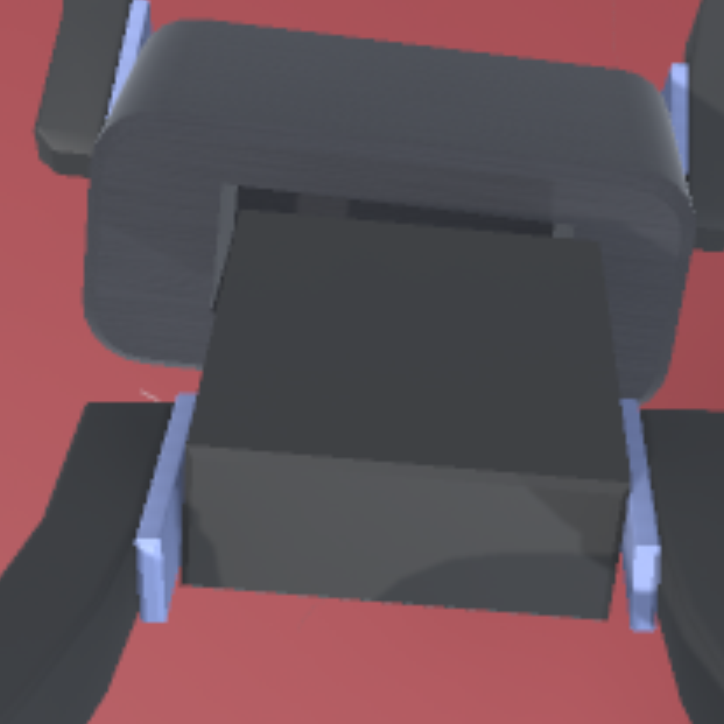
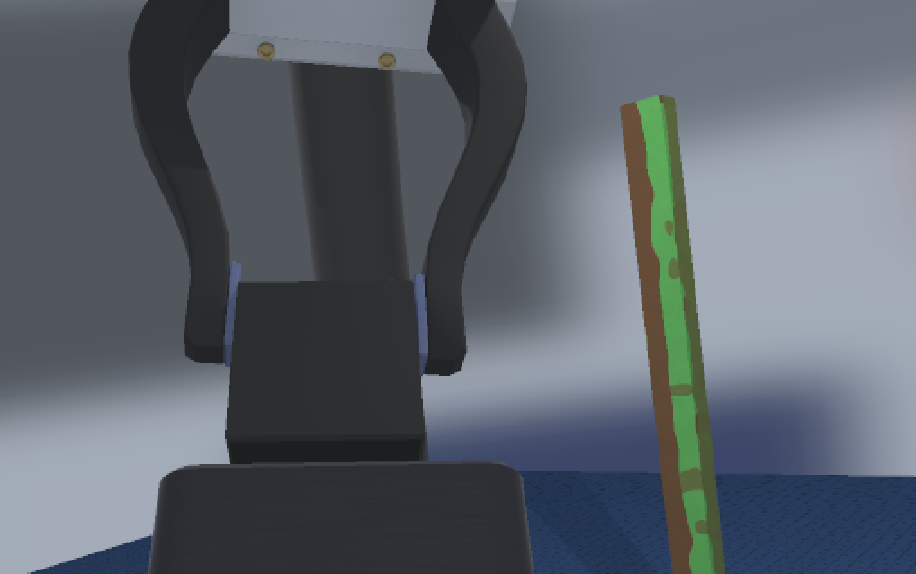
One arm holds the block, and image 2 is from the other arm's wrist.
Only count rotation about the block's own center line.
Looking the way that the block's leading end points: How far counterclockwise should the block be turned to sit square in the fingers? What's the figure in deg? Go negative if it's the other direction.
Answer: 5
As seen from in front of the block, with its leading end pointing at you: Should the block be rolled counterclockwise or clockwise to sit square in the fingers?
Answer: Clockwise
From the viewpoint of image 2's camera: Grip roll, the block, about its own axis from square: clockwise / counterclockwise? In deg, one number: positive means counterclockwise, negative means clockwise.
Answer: 5
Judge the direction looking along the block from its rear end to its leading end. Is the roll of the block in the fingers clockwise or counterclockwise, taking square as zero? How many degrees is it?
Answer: Clockwise, 5°
